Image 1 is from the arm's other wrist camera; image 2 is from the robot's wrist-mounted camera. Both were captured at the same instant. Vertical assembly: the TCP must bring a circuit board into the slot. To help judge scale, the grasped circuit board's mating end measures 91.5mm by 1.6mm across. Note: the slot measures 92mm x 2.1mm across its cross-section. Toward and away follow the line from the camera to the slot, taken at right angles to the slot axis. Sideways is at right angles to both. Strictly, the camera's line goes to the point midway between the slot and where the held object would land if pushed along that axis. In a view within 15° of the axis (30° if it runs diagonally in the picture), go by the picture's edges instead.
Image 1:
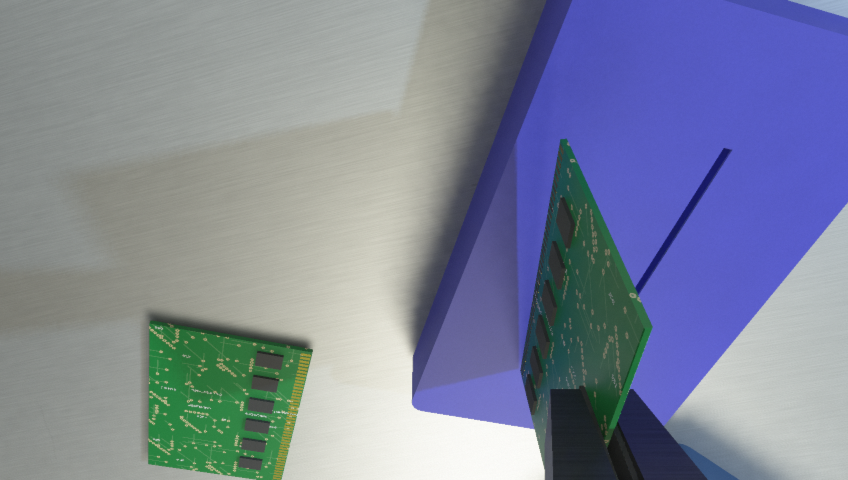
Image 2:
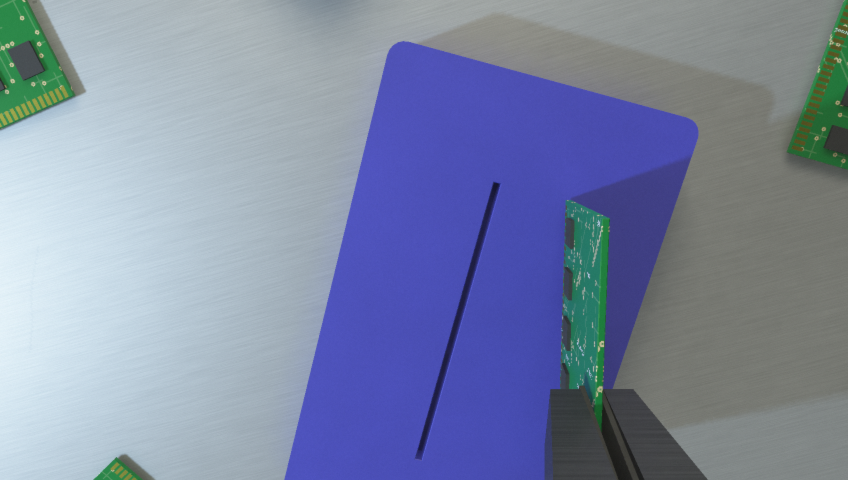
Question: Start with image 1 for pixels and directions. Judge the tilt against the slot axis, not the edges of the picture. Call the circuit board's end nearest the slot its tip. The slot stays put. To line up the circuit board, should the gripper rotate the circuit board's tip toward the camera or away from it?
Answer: Rotate the tip 6° away from the camera.

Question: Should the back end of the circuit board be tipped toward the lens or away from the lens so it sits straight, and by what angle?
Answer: Toward the lens, 6°

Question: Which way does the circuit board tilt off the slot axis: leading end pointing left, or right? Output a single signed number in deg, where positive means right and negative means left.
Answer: -3

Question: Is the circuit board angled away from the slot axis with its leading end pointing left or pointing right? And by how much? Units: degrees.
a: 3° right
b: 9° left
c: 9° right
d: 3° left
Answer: d

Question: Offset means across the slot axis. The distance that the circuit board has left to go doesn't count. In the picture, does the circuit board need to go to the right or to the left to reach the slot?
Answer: It needs to go to the right.

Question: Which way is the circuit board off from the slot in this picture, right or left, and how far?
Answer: Left, 27.9 mm

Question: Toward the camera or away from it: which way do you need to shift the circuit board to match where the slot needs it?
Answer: Away

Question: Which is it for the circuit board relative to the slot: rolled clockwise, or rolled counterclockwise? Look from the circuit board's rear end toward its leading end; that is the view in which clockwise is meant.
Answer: Counterclockwise
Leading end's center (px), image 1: (539, 273)
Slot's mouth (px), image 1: (644, 279)
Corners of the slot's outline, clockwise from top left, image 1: (720, 154), (727, 156), (586, 374), (581, 373)
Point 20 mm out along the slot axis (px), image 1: (663, 329)
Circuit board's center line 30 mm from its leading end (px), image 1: (565, 358)
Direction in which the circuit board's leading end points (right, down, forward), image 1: [-0.09, -0.67, 0.73]
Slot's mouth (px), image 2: (456, 327)
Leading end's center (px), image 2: (563, 351)
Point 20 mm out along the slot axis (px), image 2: (459, 351)
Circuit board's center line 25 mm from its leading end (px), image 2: (575, 379)
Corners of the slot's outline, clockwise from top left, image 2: (492, 188), (499, 189), (423, 455), (416, 453)
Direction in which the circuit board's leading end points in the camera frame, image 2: [0.09, -0.13, 0.99]
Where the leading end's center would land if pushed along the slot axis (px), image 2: (560, 346)
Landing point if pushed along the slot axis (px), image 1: (537, 264)

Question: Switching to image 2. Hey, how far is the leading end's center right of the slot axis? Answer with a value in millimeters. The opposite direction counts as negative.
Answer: 28.0

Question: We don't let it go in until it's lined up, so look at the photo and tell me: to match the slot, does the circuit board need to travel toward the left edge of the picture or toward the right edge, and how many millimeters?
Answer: Toward the left edge, 28.0 mm
